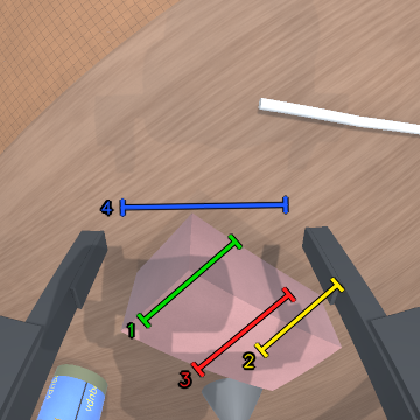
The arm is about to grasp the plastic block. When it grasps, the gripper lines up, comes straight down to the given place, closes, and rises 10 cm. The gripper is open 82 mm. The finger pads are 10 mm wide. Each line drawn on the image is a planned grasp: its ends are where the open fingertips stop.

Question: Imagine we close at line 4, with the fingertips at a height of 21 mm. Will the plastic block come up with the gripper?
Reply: No.
